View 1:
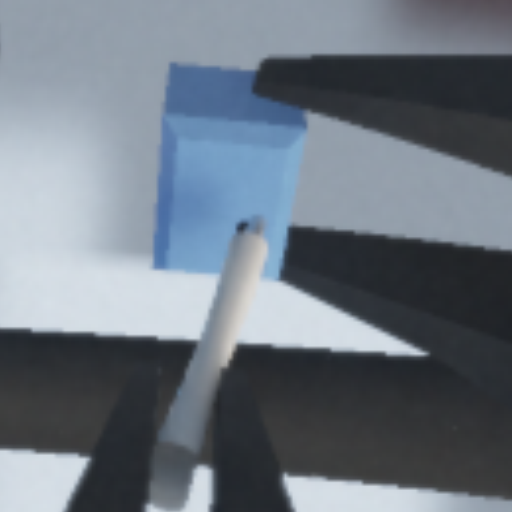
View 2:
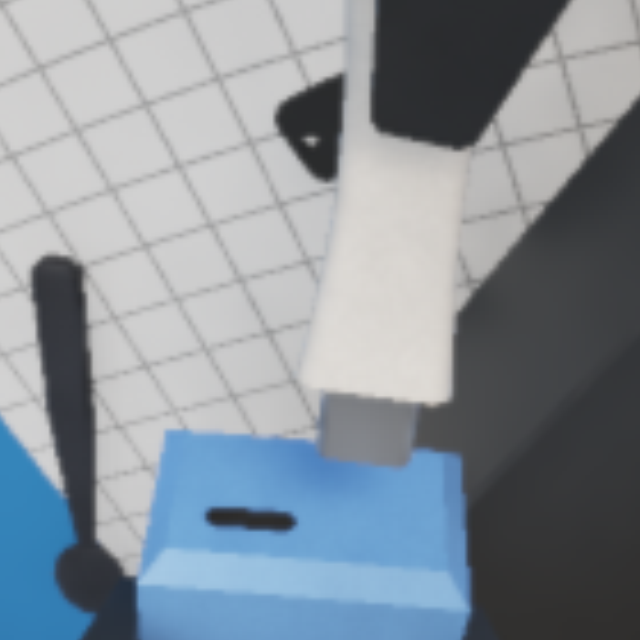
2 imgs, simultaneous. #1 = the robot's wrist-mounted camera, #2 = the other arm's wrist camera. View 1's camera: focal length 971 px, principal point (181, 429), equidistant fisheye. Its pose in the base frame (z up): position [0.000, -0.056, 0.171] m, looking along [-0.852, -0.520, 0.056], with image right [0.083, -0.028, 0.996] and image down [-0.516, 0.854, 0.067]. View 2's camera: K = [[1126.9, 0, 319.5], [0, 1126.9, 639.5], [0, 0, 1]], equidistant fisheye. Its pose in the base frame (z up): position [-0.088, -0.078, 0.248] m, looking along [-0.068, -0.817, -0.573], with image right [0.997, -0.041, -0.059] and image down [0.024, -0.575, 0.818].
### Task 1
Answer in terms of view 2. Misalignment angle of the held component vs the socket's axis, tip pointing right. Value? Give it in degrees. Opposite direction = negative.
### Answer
0
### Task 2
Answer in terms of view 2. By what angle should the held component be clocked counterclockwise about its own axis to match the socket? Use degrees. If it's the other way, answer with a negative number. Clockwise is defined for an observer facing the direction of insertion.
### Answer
4
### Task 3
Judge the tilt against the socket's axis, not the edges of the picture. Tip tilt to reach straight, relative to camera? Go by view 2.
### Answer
12° away from the camera.
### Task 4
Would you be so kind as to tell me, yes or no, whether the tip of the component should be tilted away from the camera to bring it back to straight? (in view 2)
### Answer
Yes
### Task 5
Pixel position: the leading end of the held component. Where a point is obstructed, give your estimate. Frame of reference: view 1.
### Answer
(254, 236)
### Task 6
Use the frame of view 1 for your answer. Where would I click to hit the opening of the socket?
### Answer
(243, 241)
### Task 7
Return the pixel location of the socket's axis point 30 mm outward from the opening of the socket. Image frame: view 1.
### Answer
(239, 402)
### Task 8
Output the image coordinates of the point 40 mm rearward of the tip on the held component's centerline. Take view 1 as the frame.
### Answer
(170, 474)
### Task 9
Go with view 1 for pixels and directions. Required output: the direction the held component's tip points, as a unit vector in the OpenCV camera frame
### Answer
[0.26, -0.74, 0.62]
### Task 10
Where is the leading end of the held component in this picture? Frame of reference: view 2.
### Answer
(363, 456)
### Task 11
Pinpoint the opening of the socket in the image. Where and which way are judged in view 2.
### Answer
(250, 519)
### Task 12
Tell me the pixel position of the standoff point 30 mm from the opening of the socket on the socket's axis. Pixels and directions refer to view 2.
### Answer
(268, 213)
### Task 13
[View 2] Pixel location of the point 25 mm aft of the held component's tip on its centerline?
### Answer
(406, 150)
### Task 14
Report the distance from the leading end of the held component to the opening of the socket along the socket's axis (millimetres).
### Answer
9 mm
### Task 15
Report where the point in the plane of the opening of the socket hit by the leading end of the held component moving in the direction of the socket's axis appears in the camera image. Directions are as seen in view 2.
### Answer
(351, 532)
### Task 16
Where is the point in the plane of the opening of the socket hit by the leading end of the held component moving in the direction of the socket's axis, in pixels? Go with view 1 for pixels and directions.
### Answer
(254, 194)
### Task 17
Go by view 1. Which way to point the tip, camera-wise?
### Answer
Toward the camera.
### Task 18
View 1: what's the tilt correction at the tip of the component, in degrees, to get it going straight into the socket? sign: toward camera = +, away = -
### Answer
+2°
